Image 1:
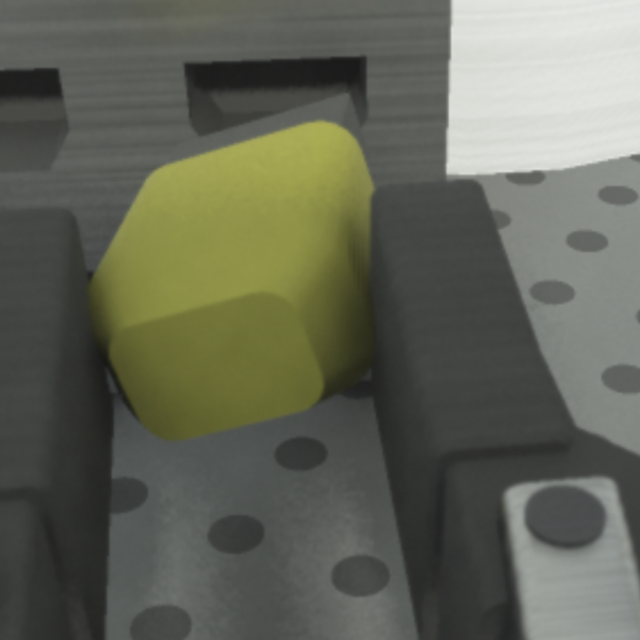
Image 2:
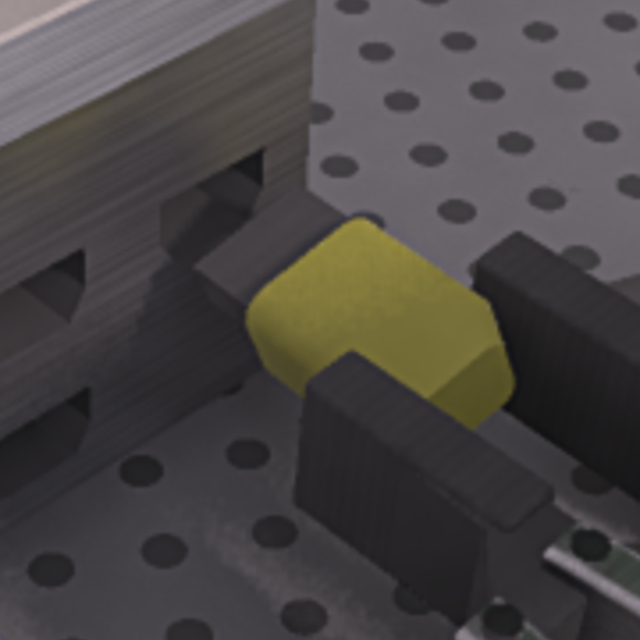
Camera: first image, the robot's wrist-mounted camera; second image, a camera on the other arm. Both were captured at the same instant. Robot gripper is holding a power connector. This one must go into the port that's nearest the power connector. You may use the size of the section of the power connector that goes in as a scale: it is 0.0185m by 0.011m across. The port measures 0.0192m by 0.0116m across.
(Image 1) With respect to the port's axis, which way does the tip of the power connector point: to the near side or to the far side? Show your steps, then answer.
Tip at (280,167)
30 mm back along its center line: (239,296)
If it were straight, that would be at (286,331)
The difference has a component of 33.3 px to the near side
At about 9.9 px/mm, that's 33.3 / 9.9 = 3.4 mm
Its rear end leans asin(3.4 / 30) = 7° that way, so its tip points to the far side
Answer: far side
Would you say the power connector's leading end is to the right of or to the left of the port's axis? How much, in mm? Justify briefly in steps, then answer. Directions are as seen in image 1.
Tip at (280,167), port at (278,111)
Gap along the axis ≈ 9.0 mm
Pushed straight in, it lands at (279,129)
Its miss has a component of 0.3 px right
Scale that way ≈ 9.25 px/mm
Offset = 0.3 / 9.25 = 0.0 mm
Answer: 0.0 mm
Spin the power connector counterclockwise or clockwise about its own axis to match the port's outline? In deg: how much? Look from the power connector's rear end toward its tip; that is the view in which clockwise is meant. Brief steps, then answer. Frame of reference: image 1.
Across its tip, its midline runs from (198,191) to (366,142)
Matched to the port, that would run from (192,166) to (370,168)
So it's rolled about 17° counterclockwise
Answer: clockwise, 17°
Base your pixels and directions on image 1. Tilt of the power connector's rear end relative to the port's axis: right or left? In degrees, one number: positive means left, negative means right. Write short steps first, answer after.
Tip at (280,167)
30 mm back along its center line: (239,296)
If it were straight, that would be at (286,331)
The difference has a component of 45.3 px left
At about 11.82 px/mm, that's 45.3 / 11.82 = 3.8 mm
Its rear end leans asin(3.8 / 30) = 7° that way, so its tip points right
Answer: 7
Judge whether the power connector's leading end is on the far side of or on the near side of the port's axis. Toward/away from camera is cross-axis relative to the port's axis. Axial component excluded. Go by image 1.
far side
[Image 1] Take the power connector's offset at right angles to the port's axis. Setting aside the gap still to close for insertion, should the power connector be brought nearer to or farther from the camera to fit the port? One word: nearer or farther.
nearer
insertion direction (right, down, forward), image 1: [-0.07, -0.66, 0.75]
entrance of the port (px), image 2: (212,208)
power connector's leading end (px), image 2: (257,251)
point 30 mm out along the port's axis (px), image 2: (370,317)
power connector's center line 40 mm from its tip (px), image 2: (451,393)
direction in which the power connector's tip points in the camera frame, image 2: [-0.59, -0.47, 0.66]
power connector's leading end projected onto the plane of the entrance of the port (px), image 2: (212,220)
